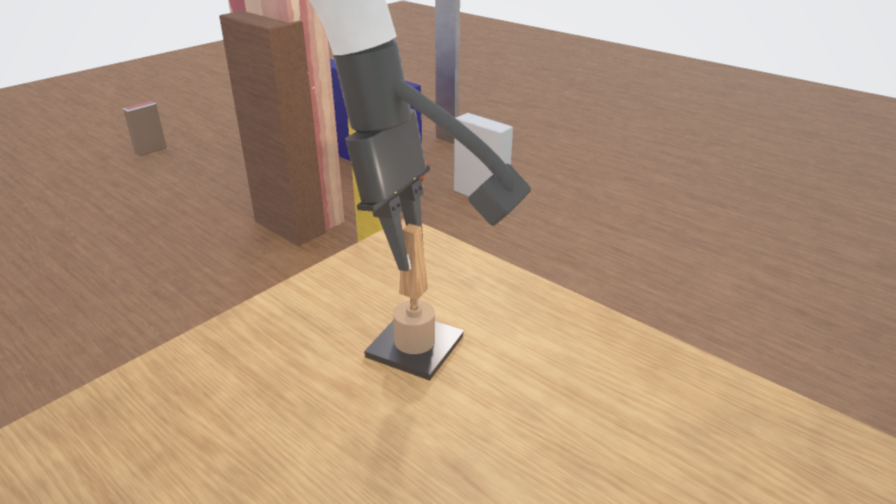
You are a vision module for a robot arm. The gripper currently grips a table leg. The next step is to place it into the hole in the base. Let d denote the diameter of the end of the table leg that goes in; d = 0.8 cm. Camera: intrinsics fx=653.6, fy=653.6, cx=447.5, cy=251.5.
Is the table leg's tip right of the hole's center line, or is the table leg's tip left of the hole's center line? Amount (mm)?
0.0 mm
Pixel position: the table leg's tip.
(414, 307)
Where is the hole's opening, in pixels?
(414, 307)
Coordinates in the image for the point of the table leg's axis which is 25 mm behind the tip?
(413, 288)
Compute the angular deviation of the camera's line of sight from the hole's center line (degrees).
52.9
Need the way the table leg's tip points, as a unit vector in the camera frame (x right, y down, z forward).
[0.00, 0.85, 0.53]
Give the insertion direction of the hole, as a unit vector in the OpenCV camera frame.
[0.00, 0.85, 0.53]
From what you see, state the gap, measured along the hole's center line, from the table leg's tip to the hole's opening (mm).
0.2
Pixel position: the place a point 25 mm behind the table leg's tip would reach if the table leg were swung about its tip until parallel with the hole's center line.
(413, 288)
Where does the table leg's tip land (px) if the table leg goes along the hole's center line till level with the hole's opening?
(414, 307)
